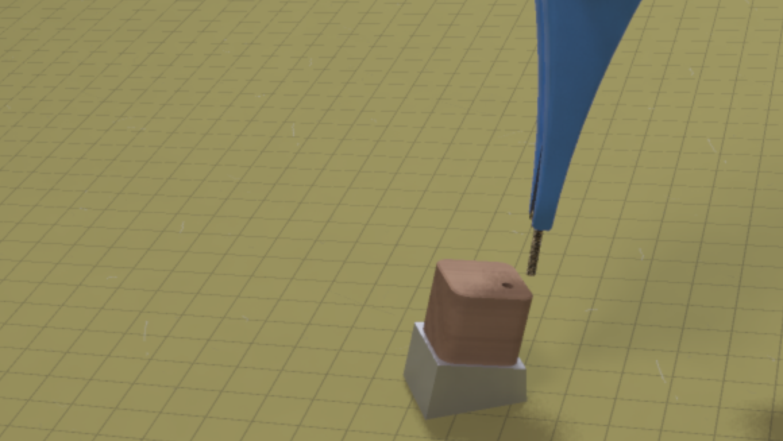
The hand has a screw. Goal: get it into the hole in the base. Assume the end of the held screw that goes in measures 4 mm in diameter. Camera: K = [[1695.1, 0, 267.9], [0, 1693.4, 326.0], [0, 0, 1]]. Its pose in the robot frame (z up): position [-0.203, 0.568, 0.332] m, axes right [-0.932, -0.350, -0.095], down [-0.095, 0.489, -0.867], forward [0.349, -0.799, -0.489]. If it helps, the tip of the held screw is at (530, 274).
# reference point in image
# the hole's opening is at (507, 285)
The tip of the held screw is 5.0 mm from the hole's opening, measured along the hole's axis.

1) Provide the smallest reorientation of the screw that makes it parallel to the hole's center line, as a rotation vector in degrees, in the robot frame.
[-1, -3, -1]
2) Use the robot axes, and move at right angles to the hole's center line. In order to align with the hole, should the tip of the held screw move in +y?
yes
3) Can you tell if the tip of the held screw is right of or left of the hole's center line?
right
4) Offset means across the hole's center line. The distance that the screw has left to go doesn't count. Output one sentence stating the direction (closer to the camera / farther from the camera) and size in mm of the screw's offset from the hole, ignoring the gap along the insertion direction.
The screw is 3.8 mm farther from the camera.
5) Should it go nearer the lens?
Yes
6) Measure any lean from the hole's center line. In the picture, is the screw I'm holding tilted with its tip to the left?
No
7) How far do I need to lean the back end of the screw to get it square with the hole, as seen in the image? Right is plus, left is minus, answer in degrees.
3°
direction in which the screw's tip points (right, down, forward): [-0.10, 0.90, 0.42]
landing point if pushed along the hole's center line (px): (527, 286)
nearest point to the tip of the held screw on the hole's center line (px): (510, 274)
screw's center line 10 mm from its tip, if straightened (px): (536, 251)
